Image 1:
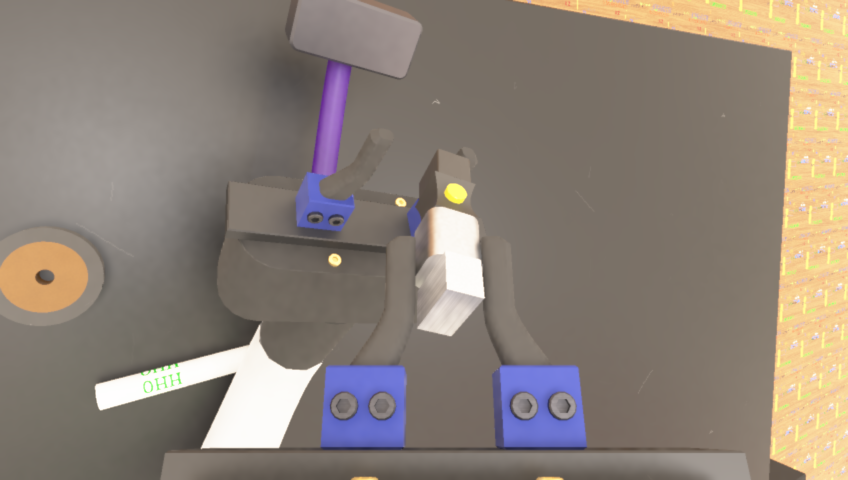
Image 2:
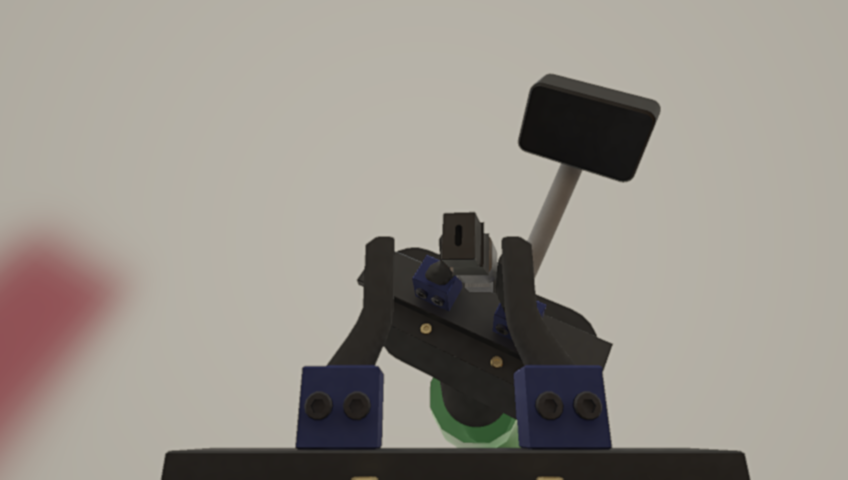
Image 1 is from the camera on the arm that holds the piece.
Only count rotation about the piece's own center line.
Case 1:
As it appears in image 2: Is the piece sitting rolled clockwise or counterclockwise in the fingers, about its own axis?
Counterclockwise

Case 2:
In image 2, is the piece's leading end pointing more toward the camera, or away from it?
Toward
